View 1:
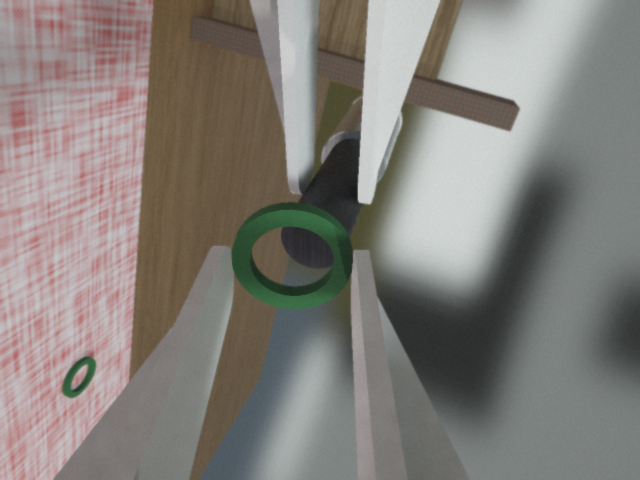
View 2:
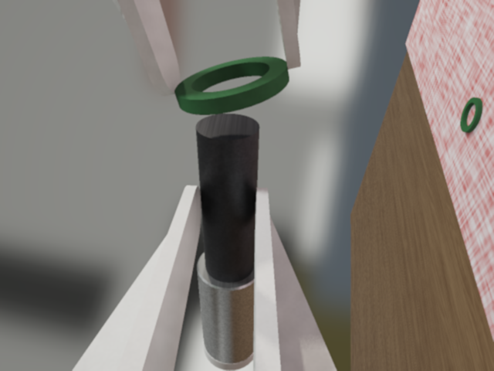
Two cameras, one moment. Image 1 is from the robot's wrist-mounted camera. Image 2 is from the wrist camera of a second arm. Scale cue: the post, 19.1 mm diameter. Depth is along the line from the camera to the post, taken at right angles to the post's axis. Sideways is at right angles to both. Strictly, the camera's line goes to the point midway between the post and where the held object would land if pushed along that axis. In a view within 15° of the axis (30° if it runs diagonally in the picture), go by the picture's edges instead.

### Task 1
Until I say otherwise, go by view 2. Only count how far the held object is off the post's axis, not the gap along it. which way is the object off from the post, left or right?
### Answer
right

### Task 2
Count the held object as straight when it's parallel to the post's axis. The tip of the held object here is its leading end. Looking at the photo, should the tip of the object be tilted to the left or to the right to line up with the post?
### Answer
To the left.

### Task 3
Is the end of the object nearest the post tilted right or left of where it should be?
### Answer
right

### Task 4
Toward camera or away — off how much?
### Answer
3 mm toward the camera.
